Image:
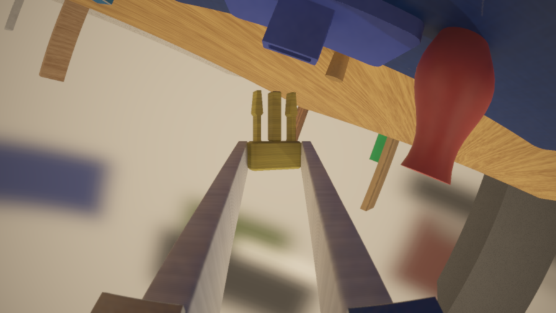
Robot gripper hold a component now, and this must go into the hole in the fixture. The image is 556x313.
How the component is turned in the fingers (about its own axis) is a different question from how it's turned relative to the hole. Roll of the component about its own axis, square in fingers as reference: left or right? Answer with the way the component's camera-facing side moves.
right

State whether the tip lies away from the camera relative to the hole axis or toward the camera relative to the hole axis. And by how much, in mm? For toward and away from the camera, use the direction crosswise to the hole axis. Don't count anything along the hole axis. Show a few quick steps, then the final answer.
Tip at [274, 92], hole at [289, 53]
Gap along the axis ≈ 22.5 mm
Pushed straight in, it lands at [289, 51]
Its miss has a component of 1.4 px toward the camera
Scale that way ≈ 0.47 px/mm
Offset = 1.4 / 0.47 = 3.0 mm
Answer: toward, 3.0 mm

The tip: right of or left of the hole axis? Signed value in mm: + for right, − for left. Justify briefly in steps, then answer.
Tip at [274, 92], hole at [289, 53]
Gap along the axis ≈ 22.5 mm
Pushed straight in, it lands at [289, 51]
Its miss has a component of 0.8 px left
Scale that way ≈ 1.93 px/mm
Offset = 0.8 / 1.93 = 0.4 mm
Answer: -0.4

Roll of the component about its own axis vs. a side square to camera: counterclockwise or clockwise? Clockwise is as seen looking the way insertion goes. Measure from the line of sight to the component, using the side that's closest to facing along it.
clockwise

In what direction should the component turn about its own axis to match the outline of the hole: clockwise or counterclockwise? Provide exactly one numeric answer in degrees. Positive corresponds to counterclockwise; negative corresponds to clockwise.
21

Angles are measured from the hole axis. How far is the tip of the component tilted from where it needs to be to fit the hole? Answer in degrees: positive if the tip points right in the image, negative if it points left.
-20°

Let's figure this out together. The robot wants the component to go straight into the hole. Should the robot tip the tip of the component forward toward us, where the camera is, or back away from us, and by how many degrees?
Forward toward us, 3 degrees.

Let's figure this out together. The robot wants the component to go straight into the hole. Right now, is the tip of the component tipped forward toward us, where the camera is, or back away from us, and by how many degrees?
Back away from us, 3 degrees.

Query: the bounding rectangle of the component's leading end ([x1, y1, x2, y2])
[252, 89, 296, 94]

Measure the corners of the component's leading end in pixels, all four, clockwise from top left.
[252, 92], [257, 89], [296, 92], [290, 94]

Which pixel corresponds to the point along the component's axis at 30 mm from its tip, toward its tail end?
[274, 151]

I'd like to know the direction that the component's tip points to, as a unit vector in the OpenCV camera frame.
[0.00, -1.00, -0.08]

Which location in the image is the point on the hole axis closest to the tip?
[274, 92]

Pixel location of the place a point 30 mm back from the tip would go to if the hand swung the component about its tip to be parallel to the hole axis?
[254, 147]
